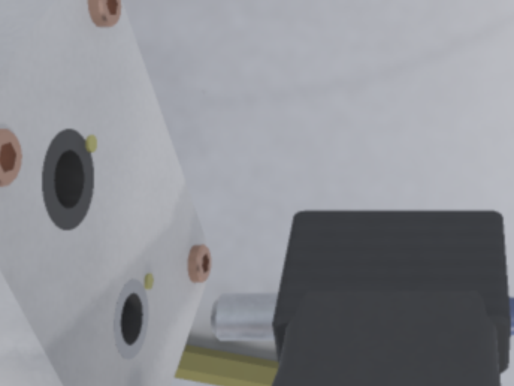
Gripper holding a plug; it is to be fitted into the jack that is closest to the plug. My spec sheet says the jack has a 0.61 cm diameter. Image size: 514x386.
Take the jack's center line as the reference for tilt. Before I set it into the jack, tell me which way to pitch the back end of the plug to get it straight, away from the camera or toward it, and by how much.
Toward the camera by 6.0°
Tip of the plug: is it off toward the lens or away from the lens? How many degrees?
Toward the lens, 6.0°
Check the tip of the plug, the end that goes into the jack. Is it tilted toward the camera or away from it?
Toward the camera
